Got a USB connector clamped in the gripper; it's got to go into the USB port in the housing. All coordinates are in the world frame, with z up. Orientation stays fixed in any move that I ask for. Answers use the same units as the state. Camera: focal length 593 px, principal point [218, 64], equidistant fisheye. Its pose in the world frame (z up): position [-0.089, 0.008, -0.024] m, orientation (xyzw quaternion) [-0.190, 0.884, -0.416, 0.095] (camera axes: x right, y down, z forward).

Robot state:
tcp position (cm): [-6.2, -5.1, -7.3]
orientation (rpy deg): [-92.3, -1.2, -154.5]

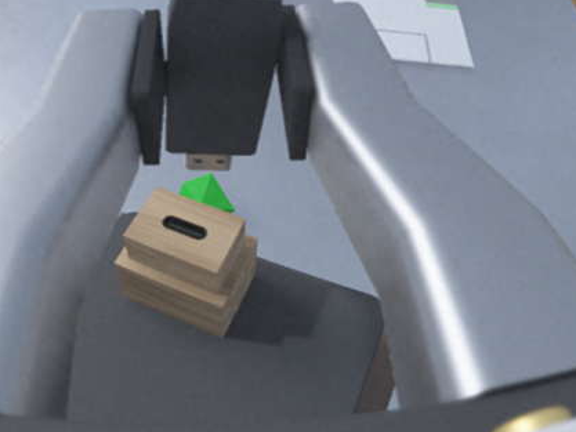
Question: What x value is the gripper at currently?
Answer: -6.2 cm
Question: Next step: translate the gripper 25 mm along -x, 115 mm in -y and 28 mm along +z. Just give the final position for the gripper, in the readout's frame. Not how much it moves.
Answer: [-8.7, -16.6, -4.5]
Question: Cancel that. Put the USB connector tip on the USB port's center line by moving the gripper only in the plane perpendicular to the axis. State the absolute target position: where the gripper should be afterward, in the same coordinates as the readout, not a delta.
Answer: [-6.0, -4.5, -7.3]
